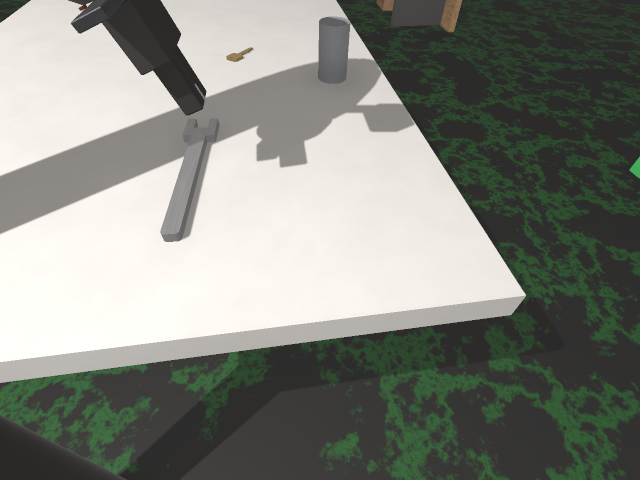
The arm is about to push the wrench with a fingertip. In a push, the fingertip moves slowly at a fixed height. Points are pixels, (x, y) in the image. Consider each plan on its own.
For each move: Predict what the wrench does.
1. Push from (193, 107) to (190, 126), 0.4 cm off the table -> It slides along with almost no turn.
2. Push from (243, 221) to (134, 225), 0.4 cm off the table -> It slides, and turns clockwise by about 25° (seen from above).
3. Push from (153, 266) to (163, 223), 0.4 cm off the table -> It slides along with almost no turn.
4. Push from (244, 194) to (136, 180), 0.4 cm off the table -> It slides, and turns clockwise by about 40° (seen from above).
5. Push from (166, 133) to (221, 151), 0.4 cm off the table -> It slides, and turns clockwise by about 30° (seen from above).
